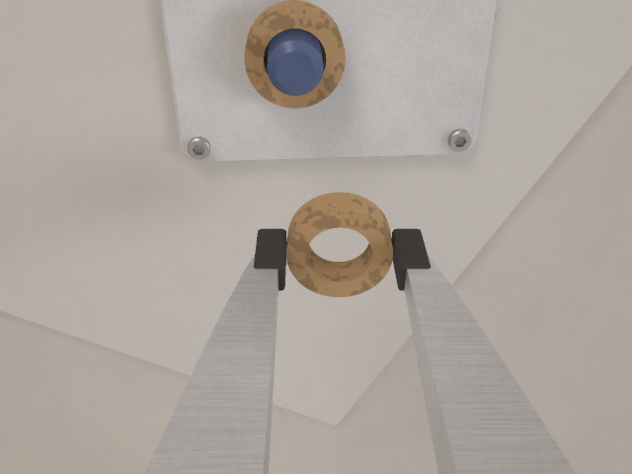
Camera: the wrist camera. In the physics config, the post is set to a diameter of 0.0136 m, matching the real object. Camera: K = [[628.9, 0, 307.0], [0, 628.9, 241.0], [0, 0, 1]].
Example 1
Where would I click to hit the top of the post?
(295, 71)
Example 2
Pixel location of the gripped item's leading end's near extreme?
(335, 191)
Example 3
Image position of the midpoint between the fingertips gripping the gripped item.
(339, 240)
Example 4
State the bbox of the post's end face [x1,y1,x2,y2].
[275, 51, 315, 90]
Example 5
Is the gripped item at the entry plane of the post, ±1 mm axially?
No
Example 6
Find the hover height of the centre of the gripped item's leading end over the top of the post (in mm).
17.2
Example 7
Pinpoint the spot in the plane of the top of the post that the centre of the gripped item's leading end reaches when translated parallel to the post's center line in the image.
(334, 201)
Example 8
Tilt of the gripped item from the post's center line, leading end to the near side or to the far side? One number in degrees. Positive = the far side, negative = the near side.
0.0
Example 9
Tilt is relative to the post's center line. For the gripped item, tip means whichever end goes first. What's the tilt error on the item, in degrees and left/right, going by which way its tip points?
3.2° right
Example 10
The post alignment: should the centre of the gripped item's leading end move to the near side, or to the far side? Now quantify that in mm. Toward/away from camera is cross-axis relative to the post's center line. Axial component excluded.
36.6 mm to the near side
